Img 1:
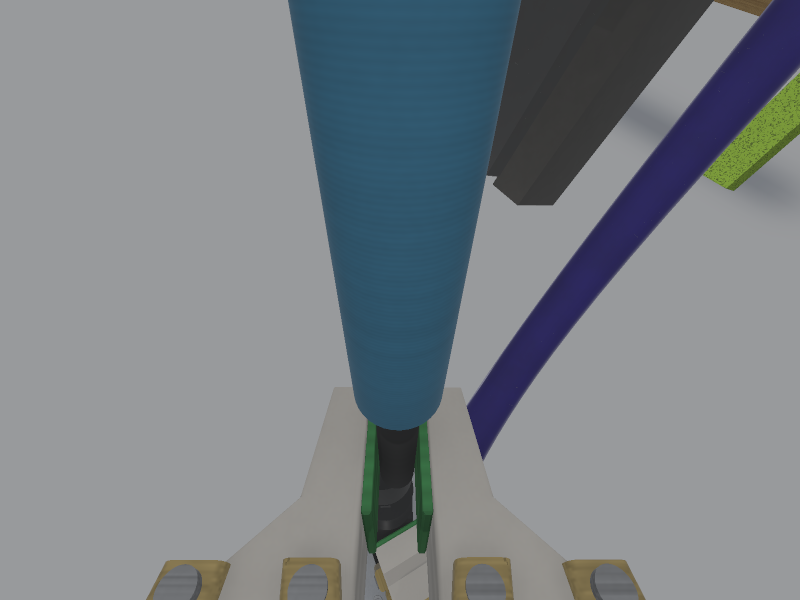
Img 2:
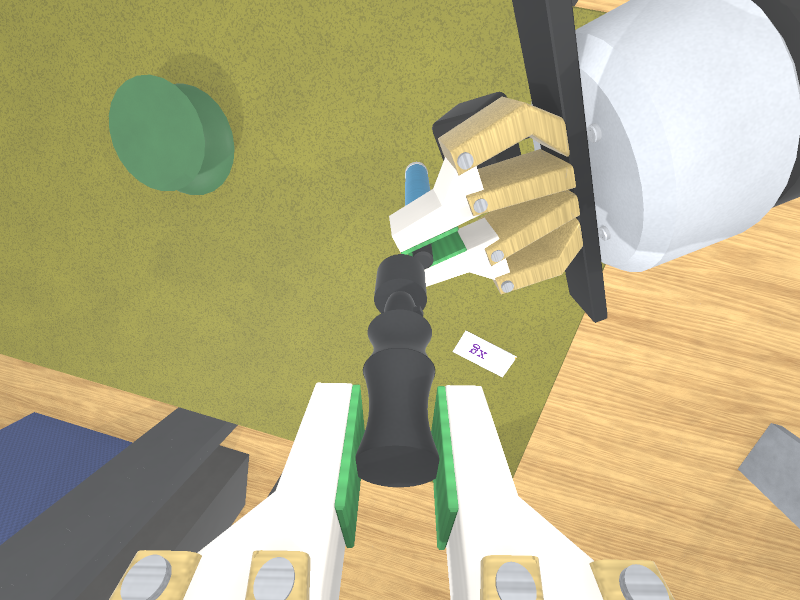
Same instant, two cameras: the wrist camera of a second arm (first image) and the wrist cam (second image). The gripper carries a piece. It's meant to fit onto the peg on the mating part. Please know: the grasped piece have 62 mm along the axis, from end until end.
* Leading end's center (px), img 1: (382, 455)
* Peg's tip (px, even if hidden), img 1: (396, 471)
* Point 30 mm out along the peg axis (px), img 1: (396, 508)
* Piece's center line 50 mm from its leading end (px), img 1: (388, 507)
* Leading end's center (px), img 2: (400, 274)
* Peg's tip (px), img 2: (423, 262)
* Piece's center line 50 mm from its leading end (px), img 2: (398, 409)
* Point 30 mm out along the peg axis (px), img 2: (427, 318)
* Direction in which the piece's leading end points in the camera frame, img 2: [0.01, -0.63, 0.78]
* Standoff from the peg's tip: 9 mm
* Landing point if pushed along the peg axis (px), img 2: (401, 260)
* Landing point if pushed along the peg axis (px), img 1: (381, 441)
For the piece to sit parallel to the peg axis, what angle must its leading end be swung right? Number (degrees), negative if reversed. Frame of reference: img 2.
0
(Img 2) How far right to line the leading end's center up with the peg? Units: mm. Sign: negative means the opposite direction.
8
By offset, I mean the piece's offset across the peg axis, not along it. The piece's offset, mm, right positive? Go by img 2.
-8 mm
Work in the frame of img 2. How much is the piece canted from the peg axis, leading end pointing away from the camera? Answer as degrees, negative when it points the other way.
-1
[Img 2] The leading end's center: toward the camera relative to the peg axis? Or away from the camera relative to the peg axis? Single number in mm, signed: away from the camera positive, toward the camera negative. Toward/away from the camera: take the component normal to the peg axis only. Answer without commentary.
-1
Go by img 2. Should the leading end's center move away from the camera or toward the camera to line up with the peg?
Away
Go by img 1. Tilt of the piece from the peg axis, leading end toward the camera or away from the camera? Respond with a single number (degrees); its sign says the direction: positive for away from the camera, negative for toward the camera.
0
